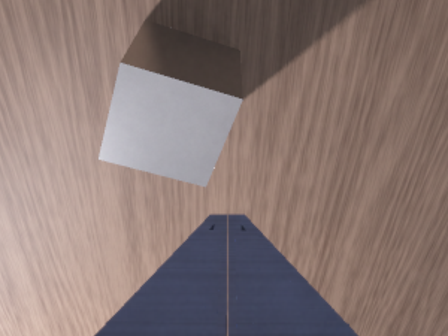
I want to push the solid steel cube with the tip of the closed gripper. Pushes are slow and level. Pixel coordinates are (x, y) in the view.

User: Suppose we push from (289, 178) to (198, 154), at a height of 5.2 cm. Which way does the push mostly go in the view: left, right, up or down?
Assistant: left

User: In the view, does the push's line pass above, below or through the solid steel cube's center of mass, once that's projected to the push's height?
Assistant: Below it

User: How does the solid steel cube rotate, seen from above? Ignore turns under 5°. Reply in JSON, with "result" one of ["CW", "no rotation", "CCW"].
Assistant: {"result": "CW"}
